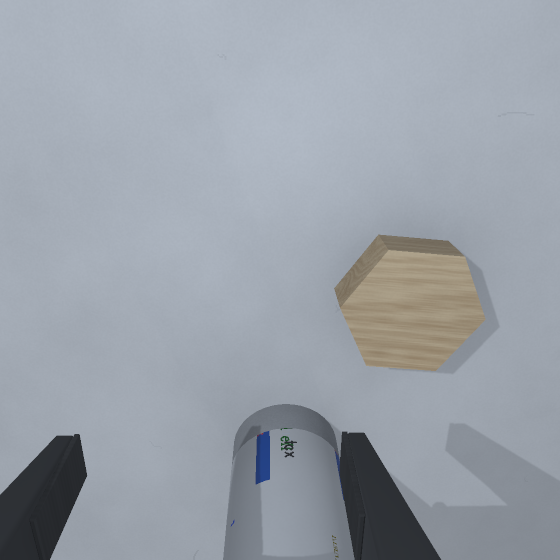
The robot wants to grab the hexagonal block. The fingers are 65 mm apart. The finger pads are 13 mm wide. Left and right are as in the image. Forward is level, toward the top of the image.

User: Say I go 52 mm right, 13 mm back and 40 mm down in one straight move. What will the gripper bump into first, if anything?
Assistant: Nothing
